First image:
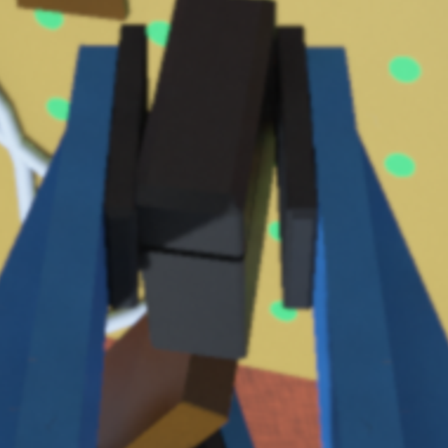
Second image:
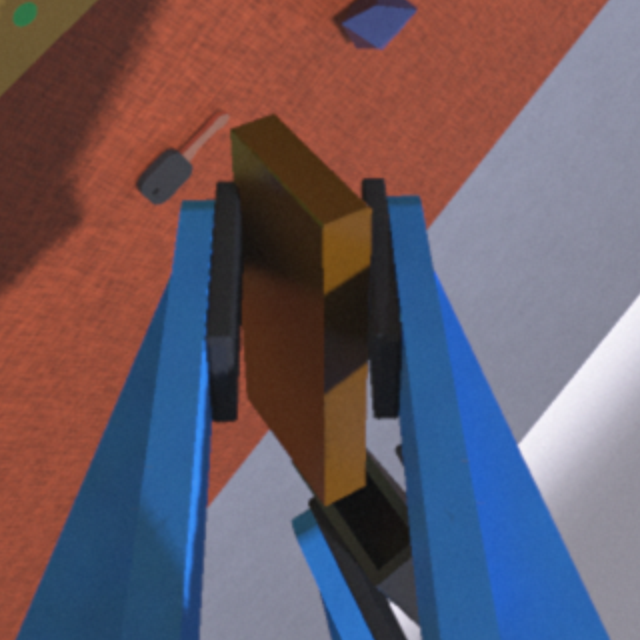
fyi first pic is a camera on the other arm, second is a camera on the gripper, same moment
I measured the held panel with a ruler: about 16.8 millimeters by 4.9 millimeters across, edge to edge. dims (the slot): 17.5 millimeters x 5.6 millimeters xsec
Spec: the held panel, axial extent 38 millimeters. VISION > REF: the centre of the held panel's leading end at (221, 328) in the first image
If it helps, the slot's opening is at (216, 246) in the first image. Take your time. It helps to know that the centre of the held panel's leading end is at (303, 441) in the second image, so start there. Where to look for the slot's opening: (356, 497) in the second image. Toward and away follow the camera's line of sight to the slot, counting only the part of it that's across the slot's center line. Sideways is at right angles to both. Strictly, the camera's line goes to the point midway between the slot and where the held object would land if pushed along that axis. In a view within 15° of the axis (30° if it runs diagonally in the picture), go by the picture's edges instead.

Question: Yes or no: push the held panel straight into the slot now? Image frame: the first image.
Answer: No. Swing the held panel's rear end 25° to the right and 6° nearer to the camera, pivoting on its tip. Then slide it straight in.

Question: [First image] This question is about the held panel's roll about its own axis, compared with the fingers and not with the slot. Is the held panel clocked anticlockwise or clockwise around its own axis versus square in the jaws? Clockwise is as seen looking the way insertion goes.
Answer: Anticlockwise
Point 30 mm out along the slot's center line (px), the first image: (224, 391)
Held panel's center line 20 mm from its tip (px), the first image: (145, 394)
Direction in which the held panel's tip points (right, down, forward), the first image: [0.40, -0.57, -0.72]
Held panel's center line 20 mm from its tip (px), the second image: (300, 309)
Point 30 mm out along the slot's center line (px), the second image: (249, 384)
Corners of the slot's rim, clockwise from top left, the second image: (302, 459), (337, 430), (416, 538), (378, 570)
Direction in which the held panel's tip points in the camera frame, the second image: [0.02, 0.82, 0.57]
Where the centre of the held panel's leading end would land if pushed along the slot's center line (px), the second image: (356, 496)
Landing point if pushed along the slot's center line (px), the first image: (216, 245)

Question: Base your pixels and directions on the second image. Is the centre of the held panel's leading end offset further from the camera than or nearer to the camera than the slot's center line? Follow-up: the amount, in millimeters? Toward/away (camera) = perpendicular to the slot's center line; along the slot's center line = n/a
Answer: 0.2 mm further
